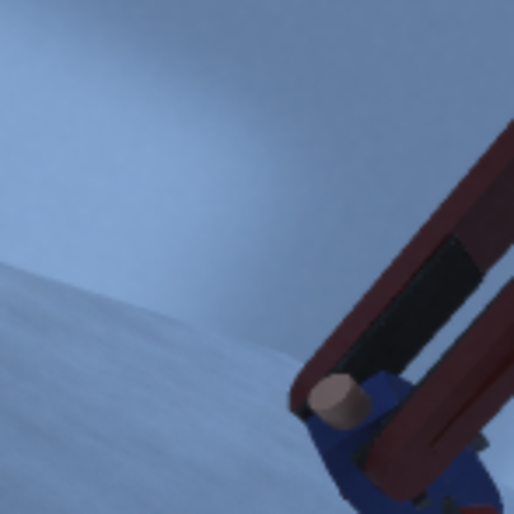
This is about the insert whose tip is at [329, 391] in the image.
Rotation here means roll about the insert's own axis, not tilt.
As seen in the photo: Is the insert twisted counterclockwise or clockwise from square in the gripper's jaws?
clockwise

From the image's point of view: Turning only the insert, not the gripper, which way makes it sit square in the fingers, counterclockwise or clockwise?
counterclockwise

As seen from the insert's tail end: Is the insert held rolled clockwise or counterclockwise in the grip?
counterclockwise

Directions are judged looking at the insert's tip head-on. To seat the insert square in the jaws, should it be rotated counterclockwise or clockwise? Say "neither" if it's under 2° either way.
counterclockwise
